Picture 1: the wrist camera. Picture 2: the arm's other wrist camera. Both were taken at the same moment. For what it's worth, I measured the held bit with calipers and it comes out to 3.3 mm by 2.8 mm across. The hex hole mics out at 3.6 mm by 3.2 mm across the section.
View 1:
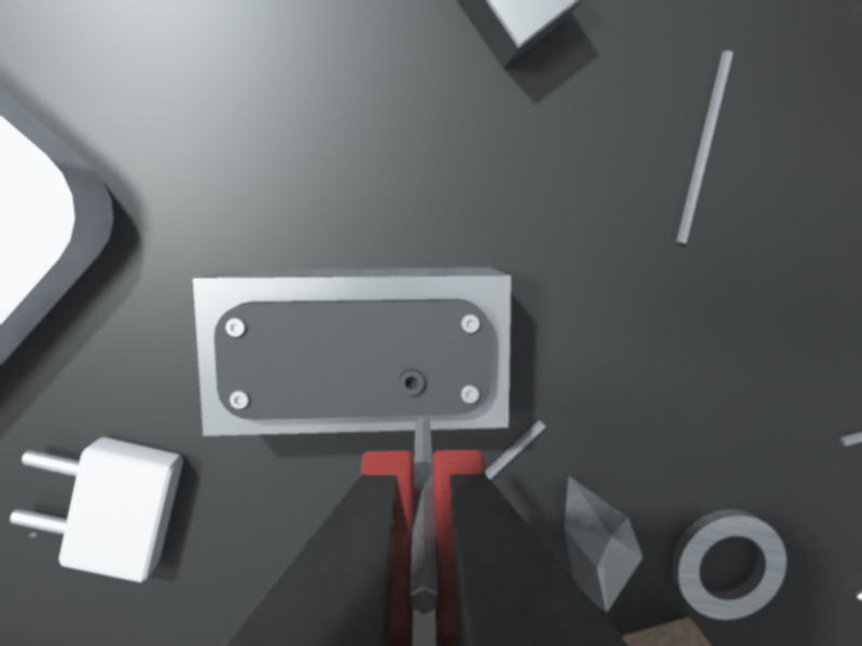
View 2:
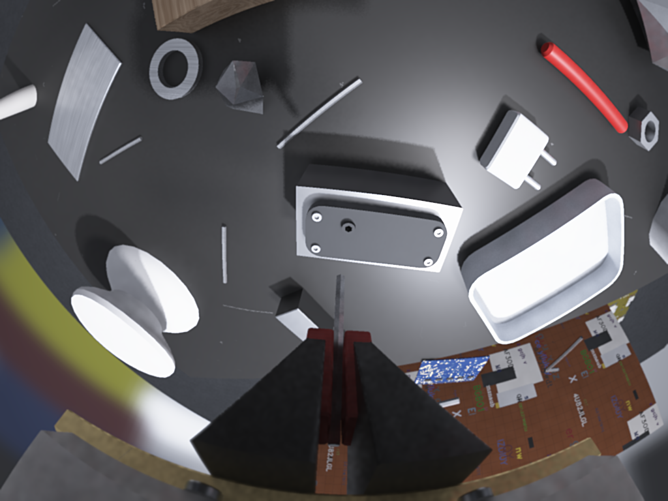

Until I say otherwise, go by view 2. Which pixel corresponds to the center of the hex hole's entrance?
[348, 229]
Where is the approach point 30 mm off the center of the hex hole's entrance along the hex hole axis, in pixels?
[343, 272]
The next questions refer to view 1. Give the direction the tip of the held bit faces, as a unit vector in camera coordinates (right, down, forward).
[-0.02, -0.15, 0.99]
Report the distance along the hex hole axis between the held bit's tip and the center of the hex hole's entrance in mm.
33 mm
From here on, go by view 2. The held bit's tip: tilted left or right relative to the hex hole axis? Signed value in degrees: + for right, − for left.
-3
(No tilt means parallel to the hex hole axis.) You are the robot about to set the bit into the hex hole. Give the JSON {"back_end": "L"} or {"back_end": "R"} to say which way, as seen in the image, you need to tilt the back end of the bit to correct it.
{"back_end": "L"}
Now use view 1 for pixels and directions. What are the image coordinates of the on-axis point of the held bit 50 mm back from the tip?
[423, 562]
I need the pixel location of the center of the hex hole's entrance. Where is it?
[411, 382]
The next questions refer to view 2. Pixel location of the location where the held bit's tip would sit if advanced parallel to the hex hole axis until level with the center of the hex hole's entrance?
[346, 228]
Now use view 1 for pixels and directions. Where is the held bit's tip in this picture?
[422, 425]
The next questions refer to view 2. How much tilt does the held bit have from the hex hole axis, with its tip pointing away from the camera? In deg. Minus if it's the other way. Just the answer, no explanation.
0
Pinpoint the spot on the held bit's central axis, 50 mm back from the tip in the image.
[335, 416]
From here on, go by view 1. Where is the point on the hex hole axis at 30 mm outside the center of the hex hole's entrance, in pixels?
[417, 420]
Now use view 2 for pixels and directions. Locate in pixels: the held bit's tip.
[340, 277]
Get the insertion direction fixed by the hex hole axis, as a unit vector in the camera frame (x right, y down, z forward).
[0.09, -0.62, 0.78]
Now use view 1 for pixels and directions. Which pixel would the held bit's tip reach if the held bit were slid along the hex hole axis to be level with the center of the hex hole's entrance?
[414, 383]
